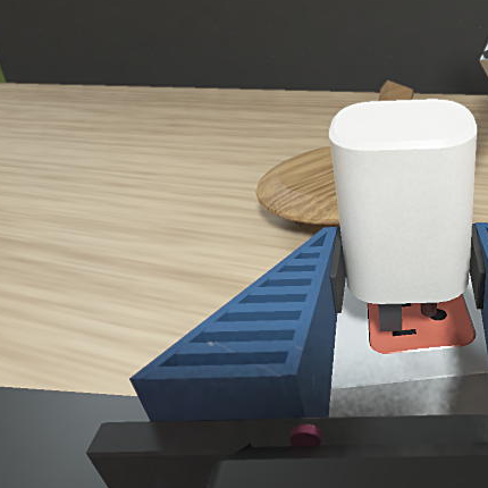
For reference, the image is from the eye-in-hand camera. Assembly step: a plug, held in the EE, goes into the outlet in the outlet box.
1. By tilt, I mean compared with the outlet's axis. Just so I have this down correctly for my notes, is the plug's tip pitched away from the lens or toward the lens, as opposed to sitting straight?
Away
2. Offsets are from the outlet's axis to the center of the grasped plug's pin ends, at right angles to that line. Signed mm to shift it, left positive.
-2.9 mm
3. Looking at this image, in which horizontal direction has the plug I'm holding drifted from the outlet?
To the left.
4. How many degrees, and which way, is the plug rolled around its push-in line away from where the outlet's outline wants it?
5.1° clockwise.
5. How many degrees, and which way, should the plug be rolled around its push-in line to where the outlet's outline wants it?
5.1° counterclockwise.
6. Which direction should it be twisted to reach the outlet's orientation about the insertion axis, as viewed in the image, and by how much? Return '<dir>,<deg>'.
counterclockwise,5.1
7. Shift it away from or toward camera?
Away
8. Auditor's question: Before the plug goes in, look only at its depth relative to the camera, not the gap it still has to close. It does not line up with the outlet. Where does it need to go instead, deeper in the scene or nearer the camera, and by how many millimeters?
Deeper in the scene, 3.2 mm
